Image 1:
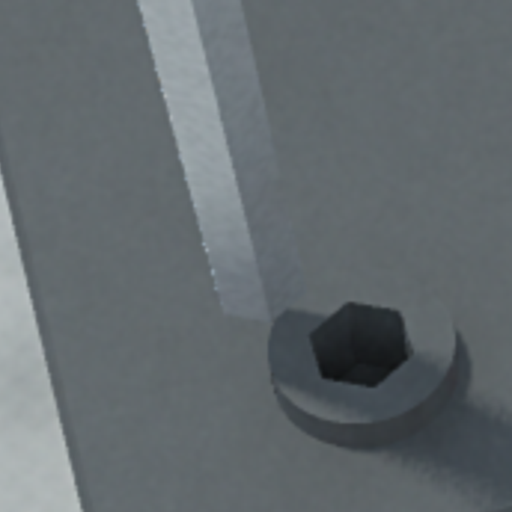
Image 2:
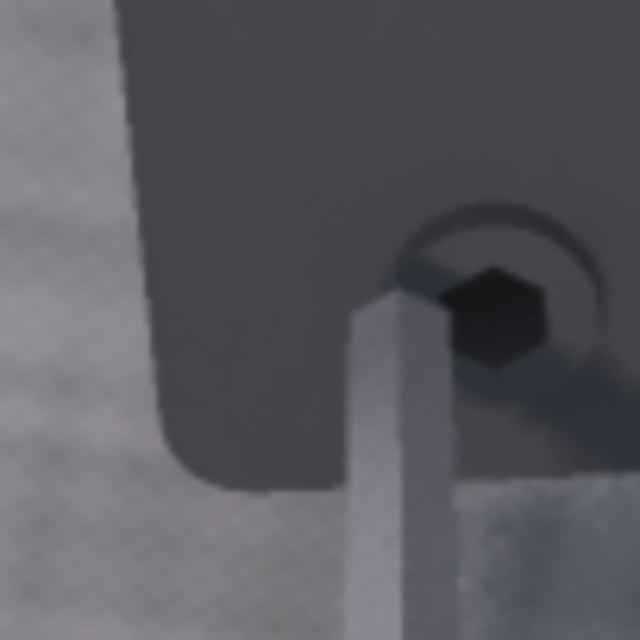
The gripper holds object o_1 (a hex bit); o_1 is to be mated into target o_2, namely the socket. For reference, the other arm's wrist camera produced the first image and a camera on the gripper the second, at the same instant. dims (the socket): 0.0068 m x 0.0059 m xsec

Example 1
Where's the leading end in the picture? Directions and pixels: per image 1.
(260, 287)
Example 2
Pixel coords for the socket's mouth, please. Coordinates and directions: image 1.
(361, 344)
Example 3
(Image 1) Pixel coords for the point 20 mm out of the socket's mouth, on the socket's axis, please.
(326, 149)
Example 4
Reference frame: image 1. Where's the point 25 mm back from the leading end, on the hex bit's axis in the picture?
(195, 25)
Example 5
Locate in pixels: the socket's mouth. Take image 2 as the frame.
(494, 318)
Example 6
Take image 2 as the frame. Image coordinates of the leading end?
(400, 333)
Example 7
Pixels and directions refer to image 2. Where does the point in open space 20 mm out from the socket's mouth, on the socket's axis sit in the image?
(513, 516)
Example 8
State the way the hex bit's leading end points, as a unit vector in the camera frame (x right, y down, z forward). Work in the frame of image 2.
[-0.12, -0.54, 0.83]
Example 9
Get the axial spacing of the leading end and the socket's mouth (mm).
5.3 mm
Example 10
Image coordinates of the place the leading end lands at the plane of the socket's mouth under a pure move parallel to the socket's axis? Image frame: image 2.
(398, 285)
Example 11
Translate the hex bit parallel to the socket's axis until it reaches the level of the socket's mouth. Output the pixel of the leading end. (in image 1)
(271, 335)
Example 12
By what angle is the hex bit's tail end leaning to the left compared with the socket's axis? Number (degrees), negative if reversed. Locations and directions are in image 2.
1
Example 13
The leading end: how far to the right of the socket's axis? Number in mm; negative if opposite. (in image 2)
-5.1
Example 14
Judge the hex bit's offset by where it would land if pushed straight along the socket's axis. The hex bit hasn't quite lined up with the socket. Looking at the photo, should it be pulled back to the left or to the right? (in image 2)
It should be pulled back to the right.
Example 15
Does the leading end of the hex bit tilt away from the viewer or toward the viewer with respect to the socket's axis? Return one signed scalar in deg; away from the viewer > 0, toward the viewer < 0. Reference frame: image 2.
0
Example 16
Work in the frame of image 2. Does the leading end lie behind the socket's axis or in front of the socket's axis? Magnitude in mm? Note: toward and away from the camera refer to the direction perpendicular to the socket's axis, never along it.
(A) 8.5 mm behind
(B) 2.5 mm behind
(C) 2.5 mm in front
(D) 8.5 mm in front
C
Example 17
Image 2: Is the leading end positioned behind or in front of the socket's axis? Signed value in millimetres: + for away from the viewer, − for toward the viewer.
-2.5
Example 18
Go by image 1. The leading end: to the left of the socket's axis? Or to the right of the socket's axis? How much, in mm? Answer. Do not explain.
Left, 5.3 mm
